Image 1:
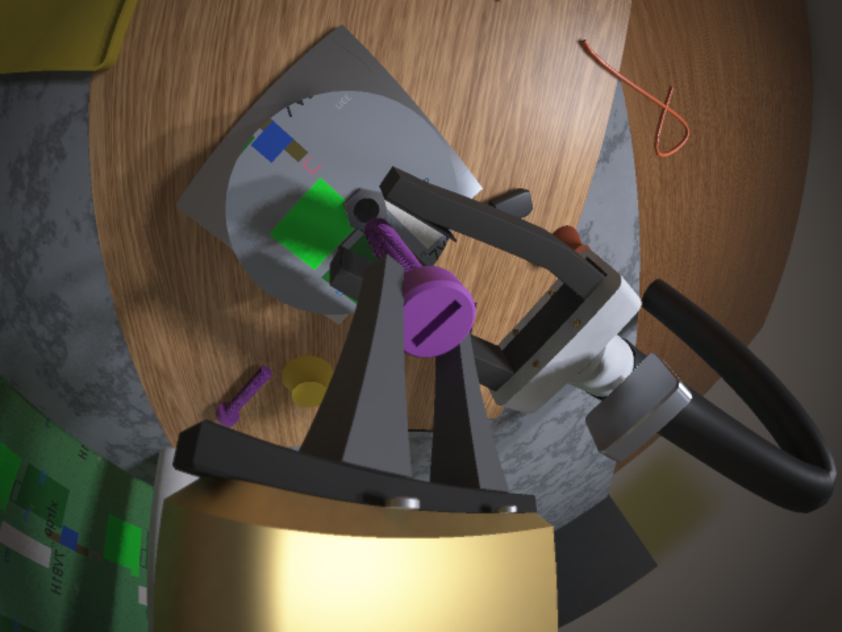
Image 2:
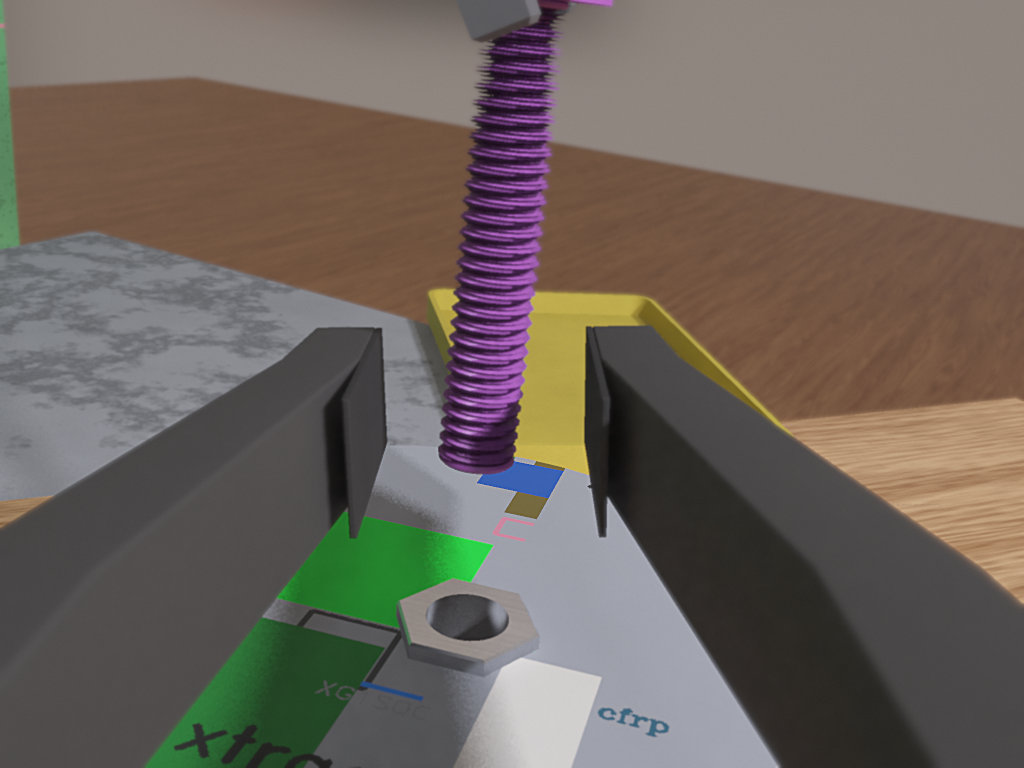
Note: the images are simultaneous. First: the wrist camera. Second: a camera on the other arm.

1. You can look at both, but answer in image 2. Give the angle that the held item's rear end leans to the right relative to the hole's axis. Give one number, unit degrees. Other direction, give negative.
+0.9

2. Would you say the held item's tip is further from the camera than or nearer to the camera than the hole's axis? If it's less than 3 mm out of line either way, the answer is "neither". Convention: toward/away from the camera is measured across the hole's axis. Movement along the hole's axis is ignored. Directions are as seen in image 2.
neither

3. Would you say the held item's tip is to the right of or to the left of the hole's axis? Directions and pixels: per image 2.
left

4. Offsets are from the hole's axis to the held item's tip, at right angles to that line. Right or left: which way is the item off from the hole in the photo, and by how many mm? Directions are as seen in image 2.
Left, 1 mm

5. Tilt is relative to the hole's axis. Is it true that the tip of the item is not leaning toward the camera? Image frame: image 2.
No
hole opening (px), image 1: [366, 210]
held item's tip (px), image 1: [377, 229]
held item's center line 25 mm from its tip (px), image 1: [389, 249]
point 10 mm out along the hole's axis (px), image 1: [370, 216]
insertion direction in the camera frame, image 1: [-0.32, -0.55, 0.77]
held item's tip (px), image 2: [476, 460]
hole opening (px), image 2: [467, 616]
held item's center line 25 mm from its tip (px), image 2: [493, 300]
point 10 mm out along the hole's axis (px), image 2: [472, 562]
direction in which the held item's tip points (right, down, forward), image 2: [-0.11, 0.94, 0.32]
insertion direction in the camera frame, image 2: [-0.09, 0.93, 0.36]
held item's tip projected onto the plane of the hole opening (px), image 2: [461, 616]
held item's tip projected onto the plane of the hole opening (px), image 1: [365, 212]

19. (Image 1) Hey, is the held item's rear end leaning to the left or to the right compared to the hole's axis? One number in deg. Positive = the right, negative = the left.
-1.6

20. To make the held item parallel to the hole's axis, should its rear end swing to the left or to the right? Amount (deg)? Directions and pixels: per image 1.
right, 1.6 degrees
